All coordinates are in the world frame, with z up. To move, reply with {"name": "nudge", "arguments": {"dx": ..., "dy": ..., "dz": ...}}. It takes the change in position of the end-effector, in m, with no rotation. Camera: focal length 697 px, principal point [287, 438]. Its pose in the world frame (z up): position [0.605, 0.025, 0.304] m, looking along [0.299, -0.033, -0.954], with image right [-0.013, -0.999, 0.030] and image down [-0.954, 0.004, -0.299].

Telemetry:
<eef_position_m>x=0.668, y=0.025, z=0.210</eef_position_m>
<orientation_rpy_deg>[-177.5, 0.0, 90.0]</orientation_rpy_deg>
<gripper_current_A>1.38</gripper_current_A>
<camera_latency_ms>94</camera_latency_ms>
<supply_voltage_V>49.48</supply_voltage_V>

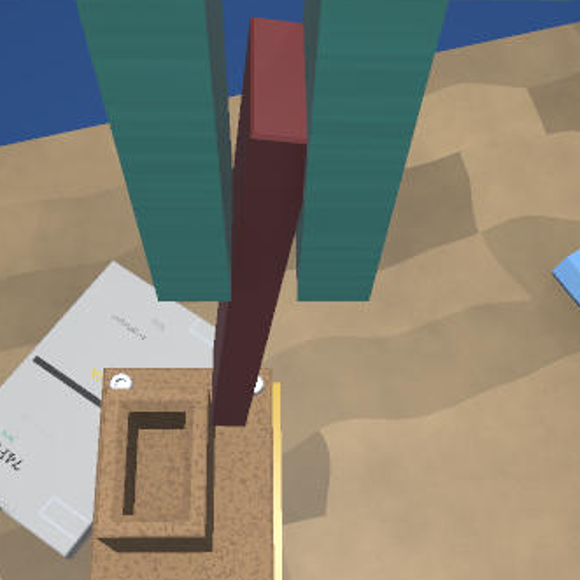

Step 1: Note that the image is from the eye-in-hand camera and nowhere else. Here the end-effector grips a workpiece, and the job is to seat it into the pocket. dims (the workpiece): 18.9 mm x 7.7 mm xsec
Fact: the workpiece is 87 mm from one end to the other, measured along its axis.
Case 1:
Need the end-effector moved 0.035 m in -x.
{"name": "nudge", "arguments": {"dx": -0.035, "dy": 0.000, "dz": 0.000}}

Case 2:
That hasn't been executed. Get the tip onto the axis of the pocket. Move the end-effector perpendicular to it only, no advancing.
{"name": "nudge", "arguments": {"dx": -0.017, "dy": 0.017, "dz": 0.000}}

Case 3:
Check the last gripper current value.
1.38 A
